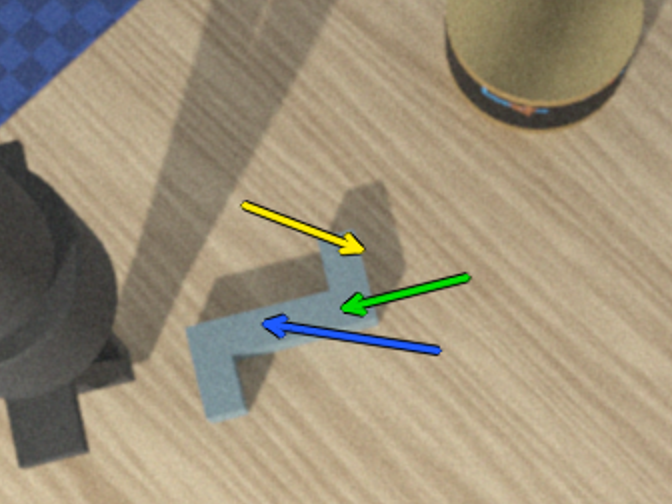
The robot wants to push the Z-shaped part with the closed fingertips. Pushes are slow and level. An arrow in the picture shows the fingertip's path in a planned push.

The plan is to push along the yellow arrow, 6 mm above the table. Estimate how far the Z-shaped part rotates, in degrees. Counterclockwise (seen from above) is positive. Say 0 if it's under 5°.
-16
